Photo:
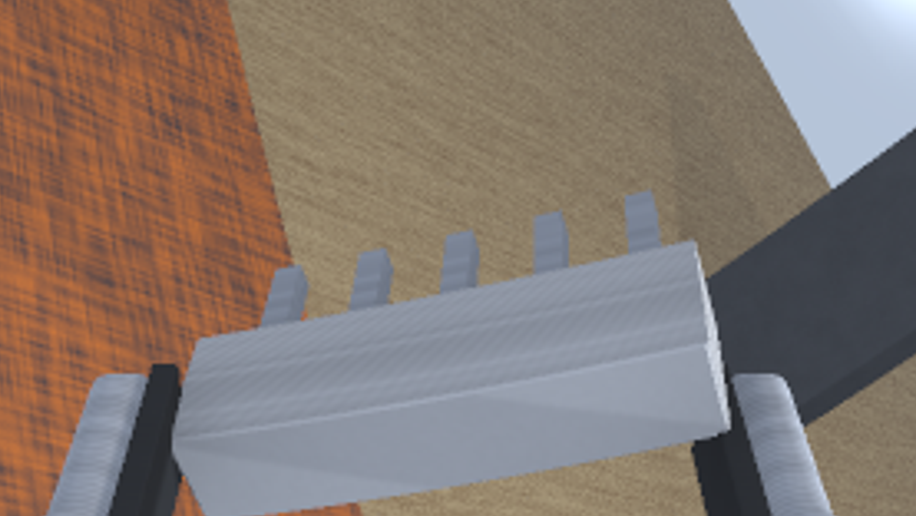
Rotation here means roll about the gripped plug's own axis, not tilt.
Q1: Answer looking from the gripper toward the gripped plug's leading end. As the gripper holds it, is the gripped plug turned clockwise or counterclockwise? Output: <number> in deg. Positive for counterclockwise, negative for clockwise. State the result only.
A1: 16
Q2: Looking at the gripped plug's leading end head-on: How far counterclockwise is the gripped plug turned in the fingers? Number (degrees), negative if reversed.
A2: -16
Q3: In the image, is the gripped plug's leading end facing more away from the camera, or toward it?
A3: Away
